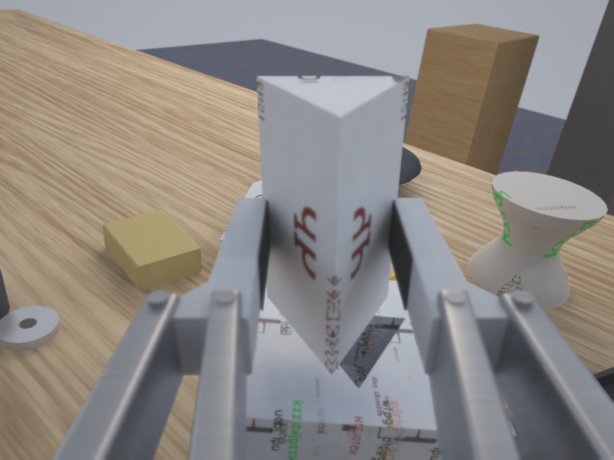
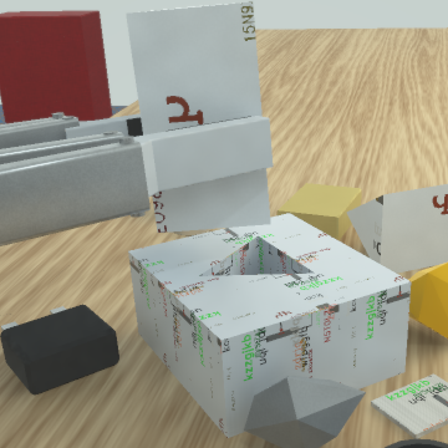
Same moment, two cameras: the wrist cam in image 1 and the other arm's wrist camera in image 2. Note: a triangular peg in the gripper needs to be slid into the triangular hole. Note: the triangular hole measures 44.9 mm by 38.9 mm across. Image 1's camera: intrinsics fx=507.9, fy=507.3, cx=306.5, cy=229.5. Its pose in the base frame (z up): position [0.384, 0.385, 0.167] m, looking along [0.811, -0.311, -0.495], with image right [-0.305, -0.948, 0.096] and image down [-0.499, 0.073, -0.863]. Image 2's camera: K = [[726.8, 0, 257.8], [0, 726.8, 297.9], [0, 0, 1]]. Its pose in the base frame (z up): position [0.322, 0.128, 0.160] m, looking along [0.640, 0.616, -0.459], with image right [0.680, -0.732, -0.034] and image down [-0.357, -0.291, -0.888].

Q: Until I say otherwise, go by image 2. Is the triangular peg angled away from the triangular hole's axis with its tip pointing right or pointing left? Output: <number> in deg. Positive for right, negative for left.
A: 2.7
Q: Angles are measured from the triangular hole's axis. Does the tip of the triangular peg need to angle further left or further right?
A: Further left
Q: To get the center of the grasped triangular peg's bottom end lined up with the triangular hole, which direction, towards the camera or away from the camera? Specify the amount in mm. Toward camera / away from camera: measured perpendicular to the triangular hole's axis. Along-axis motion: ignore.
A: Towards, 5 mm
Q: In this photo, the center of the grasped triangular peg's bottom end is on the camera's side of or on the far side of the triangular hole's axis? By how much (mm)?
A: Far side, 5 mm
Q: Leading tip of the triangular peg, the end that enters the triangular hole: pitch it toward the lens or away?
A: Away
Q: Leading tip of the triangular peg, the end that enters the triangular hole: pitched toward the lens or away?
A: Toward the lens
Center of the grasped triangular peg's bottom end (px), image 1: (328, 319)
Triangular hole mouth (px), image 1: (352, 335)
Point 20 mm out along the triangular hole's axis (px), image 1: (360, 293)
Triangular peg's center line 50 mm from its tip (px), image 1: (332, 185)
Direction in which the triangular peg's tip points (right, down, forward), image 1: [0.00, 0.87, 0.50]
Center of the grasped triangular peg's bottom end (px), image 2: (216, 219)
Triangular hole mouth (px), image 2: (257, 260)
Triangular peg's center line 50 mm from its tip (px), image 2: (201, 89)
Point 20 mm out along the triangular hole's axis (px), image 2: (255, 213)
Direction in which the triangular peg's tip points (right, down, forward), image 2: [0.08, 0.92, 0.38]
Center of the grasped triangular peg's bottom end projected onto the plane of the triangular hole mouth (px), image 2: (218, 257)
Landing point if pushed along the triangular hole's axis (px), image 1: (323, 355)
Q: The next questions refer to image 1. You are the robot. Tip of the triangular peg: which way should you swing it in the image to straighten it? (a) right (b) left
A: b
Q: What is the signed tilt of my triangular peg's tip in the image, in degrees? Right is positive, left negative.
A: 5.4°
